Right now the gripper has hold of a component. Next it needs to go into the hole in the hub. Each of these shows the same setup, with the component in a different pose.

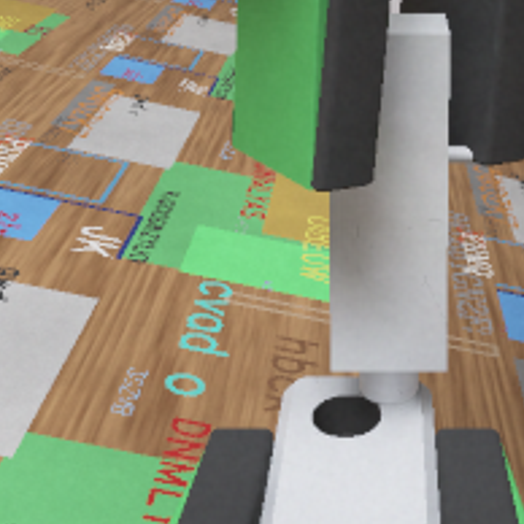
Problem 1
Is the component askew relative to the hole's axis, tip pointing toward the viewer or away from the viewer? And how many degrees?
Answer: 0 degrees
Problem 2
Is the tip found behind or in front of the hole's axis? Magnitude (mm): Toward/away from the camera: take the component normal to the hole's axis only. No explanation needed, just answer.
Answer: Behind, 4 mm
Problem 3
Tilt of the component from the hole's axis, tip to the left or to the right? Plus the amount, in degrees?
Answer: 0 degrees
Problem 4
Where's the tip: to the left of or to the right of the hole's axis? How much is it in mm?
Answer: Right, 6 mm
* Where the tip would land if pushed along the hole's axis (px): (388, 396)

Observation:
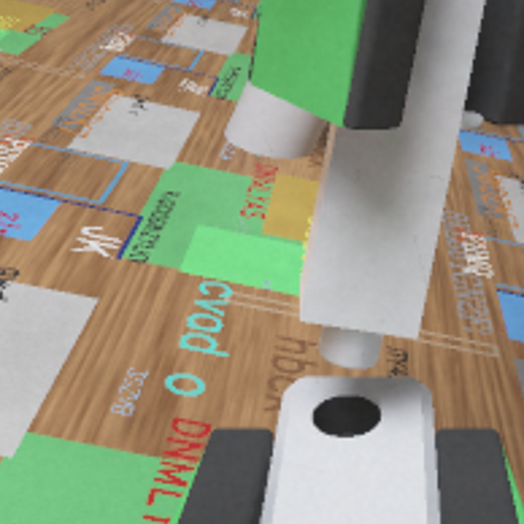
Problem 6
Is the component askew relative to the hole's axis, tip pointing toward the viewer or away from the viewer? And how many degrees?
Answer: Toward, 5 degrees
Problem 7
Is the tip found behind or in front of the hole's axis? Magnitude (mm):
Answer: 0 mm
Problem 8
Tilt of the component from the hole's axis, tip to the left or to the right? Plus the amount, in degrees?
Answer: Left, 11 degrees
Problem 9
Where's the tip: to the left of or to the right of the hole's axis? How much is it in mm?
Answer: 0 mm
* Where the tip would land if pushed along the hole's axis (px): (348, 417)

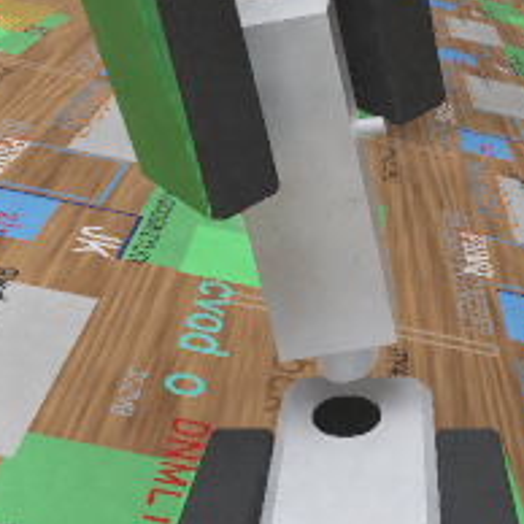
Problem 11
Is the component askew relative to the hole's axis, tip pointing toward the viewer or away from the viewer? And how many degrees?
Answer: Away, 7 degrees
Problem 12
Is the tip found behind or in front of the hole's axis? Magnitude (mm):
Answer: Behind, 1 mm
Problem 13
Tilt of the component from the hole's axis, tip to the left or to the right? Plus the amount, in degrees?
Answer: Right, 11 degrees
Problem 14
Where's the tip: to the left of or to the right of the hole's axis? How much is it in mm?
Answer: 0 mm
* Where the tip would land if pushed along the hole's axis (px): (349, 409)

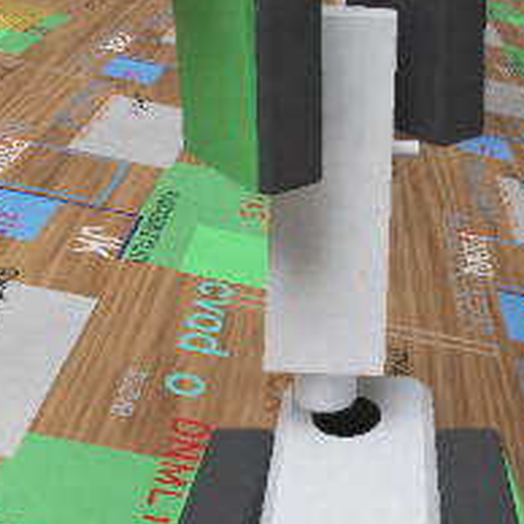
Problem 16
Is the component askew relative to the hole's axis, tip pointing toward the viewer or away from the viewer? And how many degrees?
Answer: Toward, 6 degrees
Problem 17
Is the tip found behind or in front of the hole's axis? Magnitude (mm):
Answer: In front, 1 mm
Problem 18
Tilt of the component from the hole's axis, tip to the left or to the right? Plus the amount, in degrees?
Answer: Left, 2 degrees
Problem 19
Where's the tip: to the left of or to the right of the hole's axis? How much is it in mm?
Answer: Left, 3 mm
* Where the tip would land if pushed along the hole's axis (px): (325, 420)

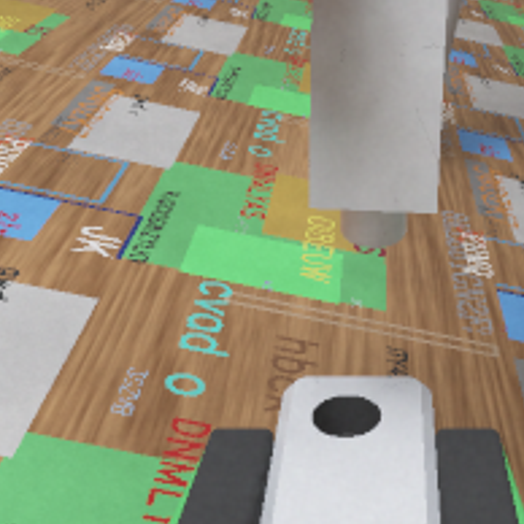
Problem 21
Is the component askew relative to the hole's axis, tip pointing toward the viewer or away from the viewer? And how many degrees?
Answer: Away, 5 degrees
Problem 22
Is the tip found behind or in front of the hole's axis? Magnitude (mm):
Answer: In front, 5 mm
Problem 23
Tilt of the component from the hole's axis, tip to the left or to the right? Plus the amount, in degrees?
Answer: Left, 2 degrees
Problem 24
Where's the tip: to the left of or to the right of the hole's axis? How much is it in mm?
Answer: Right, 4 mm
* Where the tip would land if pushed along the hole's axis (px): (373, 436)

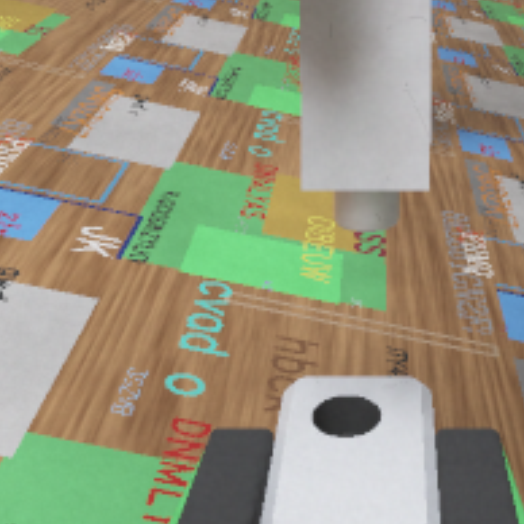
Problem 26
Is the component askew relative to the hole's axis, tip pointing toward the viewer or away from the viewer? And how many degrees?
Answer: Toward, 1 degree
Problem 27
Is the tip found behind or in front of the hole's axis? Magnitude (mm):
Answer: In front, 5 mm
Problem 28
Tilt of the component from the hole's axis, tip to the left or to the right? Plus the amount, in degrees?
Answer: 0 degrees
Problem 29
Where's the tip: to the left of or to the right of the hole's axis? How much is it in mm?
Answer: Right, 3 mm
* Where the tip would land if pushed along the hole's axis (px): (367, 437)

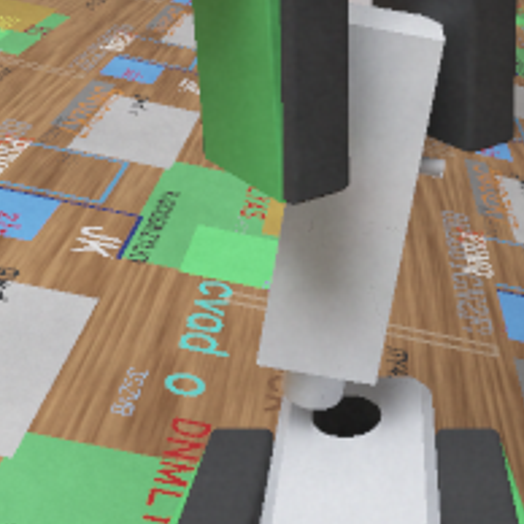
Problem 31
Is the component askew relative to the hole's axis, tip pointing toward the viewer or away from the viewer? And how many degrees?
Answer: Away, 1 degree
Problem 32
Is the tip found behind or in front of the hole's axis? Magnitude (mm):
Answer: In front, 1 mm
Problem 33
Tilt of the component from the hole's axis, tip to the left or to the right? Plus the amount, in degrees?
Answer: Left, 11 degrees
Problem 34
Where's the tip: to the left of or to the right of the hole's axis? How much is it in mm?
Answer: Left, 5 mm
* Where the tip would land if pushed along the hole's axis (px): (311, 420)
